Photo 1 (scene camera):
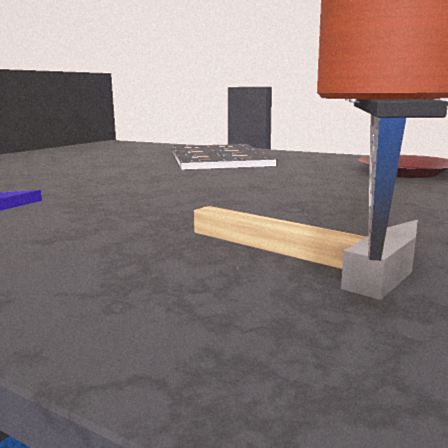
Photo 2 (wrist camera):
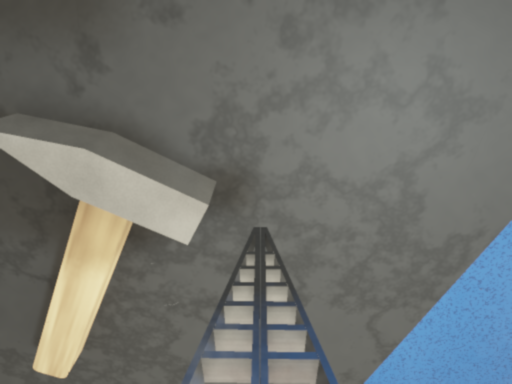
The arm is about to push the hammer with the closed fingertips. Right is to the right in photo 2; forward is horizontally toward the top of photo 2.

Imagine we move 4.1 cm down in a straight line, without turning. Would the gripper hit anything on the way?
Yes
